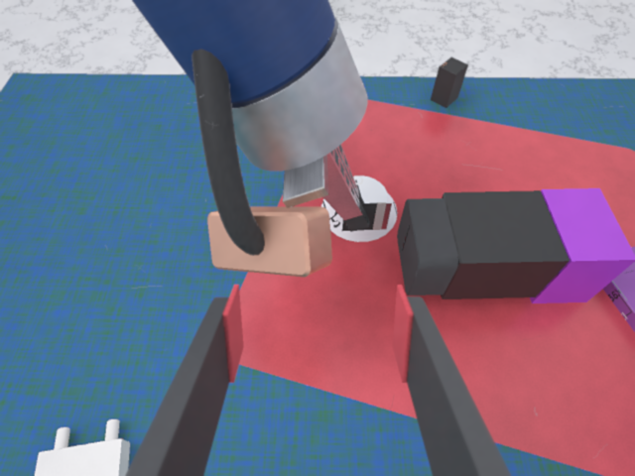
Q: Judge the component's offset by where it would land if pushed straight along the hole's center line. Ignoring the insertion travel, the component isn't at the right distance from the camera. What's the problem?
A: It's too far from the camera.
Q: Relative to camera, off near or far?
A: Far
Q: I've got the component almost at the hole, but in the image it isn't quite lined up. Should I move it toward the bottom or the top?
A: bottom
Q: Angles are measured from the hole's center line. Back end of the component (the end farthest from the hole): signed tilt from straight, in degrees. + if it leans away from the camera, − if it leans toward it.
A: -3°
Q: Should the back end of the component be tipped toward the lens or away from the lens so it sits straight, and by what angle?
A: Away from the lens, 3°
